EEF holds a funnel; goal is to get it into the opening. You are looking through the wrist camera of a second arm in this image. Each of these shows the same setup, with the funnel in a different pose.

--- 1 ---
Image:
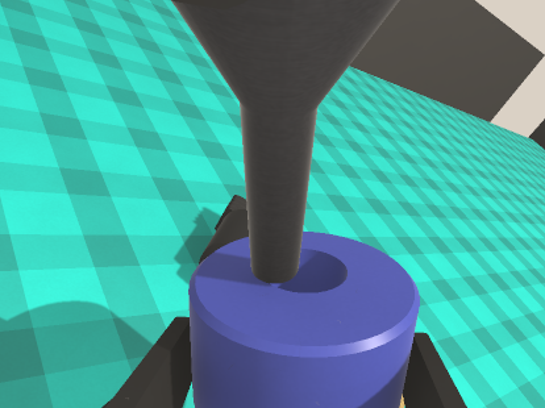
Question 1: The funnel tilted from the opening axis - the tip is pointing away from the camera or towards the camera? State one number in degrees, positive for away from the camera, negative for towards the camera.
16

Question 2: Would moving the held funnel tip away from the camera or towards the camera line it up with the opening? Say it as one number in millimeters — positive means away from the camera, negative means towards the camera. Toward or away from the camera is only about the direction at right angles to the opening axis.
3.4

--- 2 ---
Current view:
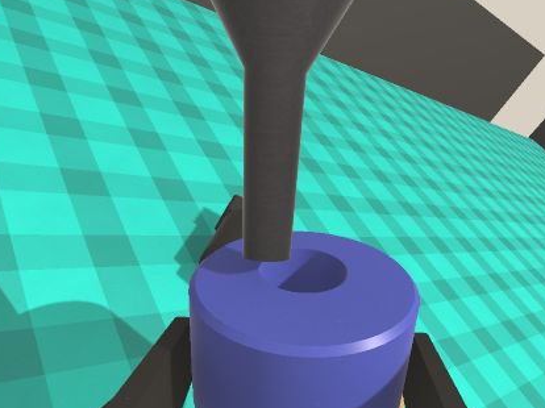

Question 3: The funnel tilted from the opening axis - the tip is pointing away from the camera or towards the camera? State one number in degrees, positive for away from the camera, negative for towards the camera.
-17

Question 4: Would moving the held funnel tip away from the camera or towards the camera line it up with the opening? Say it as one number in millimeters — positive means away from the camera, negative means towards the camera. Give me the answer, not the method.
2.2

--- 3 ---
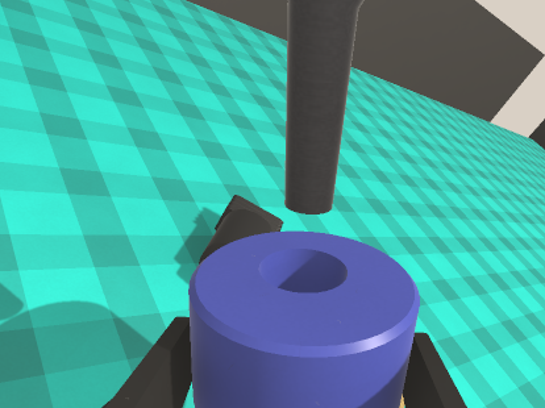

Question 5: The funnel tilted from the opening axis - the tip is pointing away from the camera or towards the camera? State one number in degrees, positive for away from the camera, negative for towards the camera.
0

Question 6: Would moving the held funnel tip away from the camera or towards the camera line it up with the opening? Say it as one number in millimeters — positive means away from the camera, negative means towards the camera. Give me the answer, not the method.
0.0
